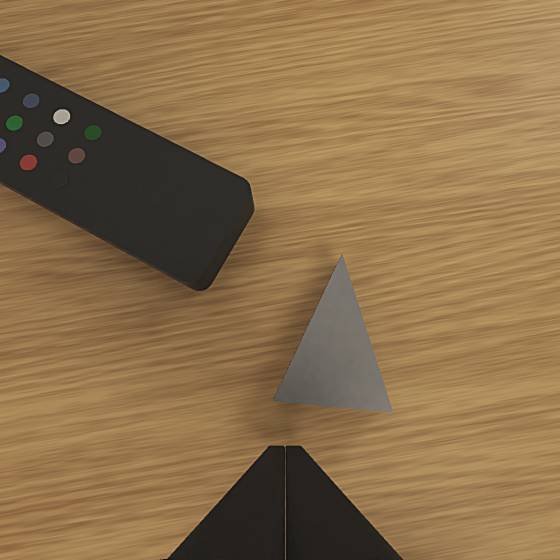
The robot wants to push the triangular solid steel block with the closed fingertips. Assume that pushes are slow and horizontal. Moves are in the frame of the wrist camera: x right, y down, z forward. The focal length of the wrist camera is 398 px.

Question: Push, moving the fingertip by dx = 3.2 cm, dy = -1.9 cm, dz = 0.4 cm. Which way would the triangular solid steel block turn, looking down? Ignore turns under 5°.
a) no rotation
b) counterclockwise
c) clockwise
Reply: b

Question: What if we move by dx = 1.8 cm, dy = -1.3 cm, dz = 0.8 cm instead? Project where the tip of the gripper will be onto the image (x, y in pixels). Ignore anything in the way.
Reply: [330, 410]

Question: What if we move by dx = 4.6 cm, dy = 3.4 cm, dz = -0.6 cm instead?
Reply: [410, 549]
